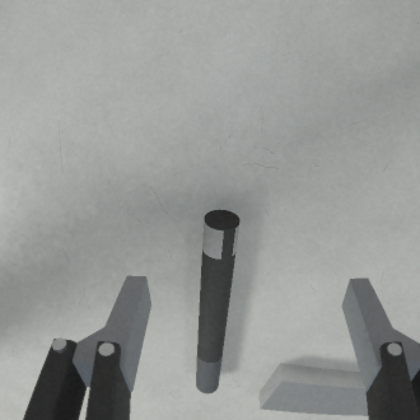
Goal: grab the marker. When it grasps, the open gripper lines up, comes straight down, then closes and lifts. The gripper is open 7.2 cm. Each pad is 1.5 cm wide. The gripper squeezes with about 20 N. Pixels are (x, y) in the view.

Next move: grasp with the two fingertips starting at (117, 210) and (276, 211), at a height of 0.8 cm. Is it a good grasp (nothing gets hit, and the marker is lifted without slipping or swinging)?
Yes.
